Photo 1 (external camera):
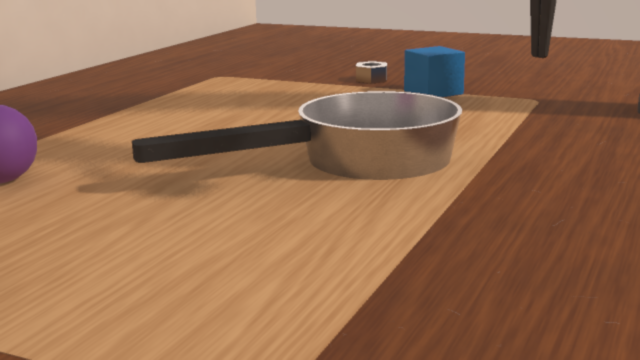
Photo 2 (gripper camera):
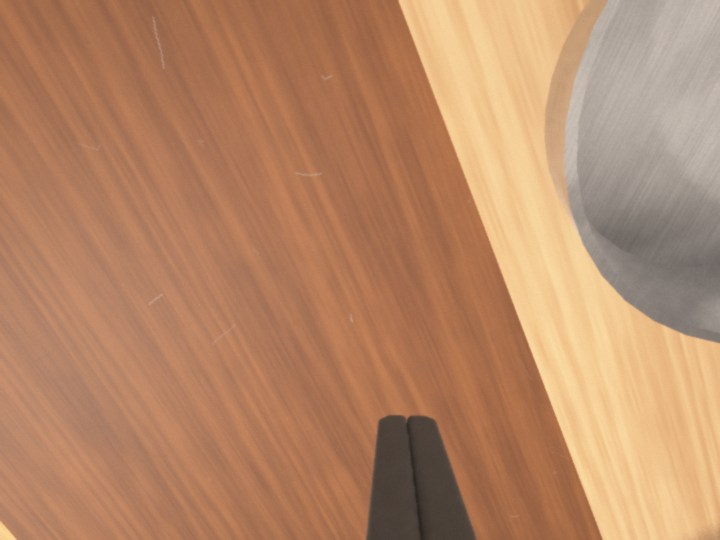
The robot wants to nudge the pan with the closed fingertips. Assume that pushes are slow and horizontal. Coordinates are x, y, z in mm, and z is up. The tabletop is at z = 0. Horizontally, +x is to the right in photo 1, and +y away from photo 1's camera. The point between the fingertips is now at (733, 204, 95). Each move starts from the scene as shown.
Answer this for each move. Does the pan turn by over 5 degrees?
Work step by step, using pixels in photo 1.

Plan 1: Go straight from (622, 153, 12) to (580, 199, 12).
Center of mass: (367, 141)
Path: (405, 178) to (349, 162)
Looking along the push, its line passes 44 mm left of the center of mass.
Pushing on the left turns it clockwise.
Answer: Yes.

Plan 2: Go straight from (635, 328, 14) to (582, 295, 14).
Center of mass: (367, 141)
Path: (401, 120) to (347, 130)
Looking along the push, its line passes 50 mm right of the center of mass.
Pushing on the right turns it counterclockwise.
Answer: Yes.

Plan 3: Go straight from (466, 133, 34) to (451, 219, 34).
Center of mass: (367, 141)
Path: (197, 163) to (194, 133)
Looking along the push, its line passes 149 mm left of the center of mass.
Pushing on the left turns it clockwise.
Answer: Yes.

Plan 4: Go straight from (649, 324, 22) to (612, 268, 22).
Center of mass: (367, 141)
Path: (416, 112) to (382, 128)
The line of the push goes through the center of mass.
That leaves almost no lever to turn it.
Answer: No.

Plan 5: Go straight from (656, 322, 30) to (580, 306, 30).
Center of mass: (367, 141)
Path: (423, 104) to (344, 110)
Looking along the push, its line passes 62 mm right of the center of mass.
Pushing on the right turns it counterclockwise.
Answer: Yes.
